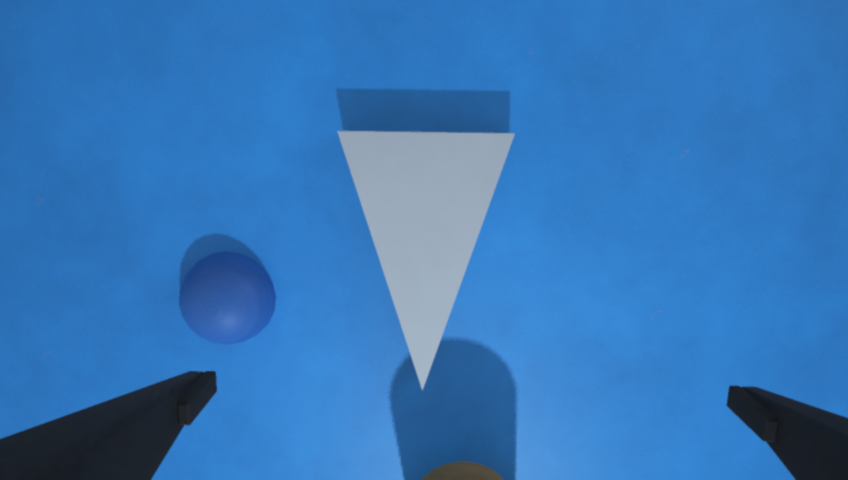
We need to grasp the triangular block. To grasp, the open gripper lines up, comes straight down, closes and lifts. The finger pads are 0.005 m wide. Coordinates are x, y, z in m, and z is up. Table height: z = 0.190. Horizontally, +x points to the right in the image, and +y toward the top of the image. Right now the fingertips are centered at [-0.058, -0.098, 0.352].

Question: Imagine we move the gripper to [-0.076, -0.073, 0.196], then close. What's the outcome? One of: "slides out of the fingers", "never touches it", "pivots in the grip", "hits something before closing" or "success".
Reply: success

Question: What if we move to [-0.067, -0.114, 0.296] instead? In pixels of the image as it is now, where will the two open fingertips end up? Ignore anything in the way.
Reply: [257, 351] and [605, 360]

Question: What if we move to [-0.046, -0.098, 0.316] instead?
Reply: [306, 324] and [704, 335]

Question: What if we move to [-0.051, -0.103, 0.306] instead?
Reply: [299, 328] and [671, 338]
